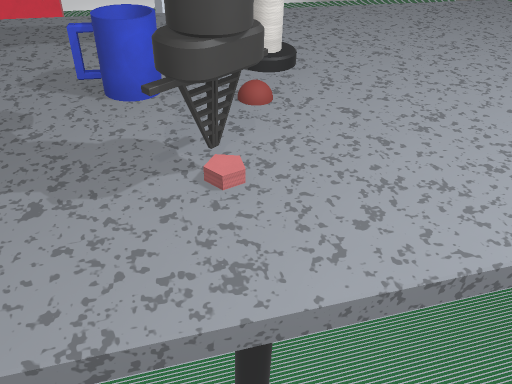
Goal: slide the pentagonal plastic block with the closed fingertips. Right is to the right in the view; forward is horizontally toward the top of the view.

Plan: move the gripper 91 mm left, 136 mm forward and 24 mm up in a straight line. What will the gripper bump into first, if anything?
Nothing
